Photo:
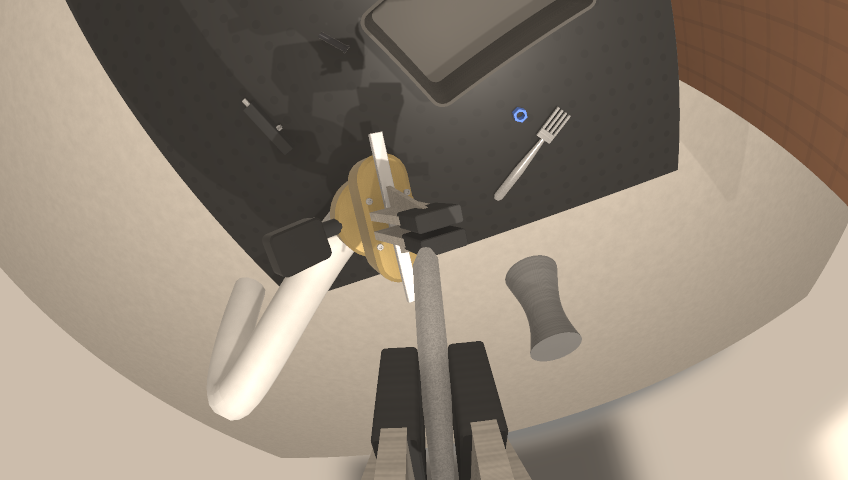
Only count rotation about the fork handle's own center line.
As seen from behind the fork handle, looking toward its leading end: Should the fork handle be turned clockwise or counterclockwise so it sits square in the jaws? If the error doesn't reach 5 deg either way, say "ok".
Counterclockwise

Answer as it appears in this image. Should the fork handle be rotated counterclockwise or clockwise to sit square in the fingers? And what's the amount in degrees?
Counterclockwise, 19 deg
